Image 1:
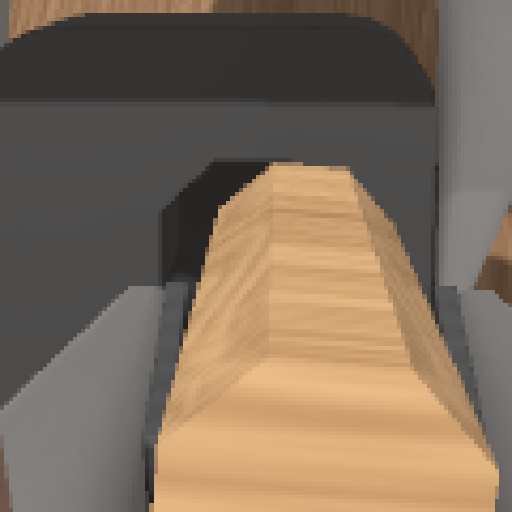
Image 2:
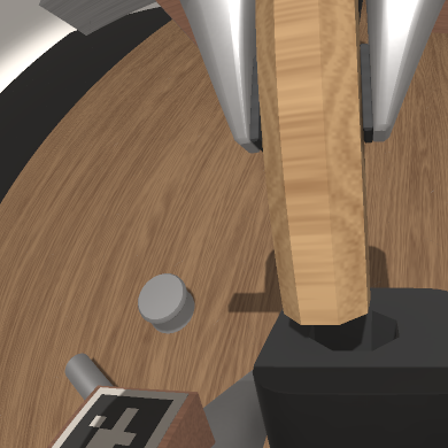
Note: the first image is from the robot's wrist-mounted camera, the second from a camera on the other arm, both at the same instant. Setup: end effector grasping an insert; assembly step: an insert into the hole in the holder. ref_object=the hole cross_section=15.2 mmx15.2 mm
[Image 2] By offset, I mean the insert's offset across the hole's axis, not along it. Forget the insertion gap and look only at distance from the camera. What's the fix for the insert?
Move it away from the camera.

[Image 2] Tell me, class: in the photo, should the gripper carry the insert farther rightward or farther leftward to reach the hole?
It should carry it farther rightward.

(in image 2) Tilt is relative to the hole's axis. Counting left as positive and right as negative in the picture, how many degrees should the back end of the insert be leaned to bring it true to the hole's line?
-2°

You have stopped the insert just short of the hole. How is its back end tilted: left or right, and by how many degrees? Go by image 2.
Left, 2°

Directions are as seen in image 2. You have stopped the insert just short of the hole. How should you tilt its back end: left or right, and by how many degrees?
Right, 2°
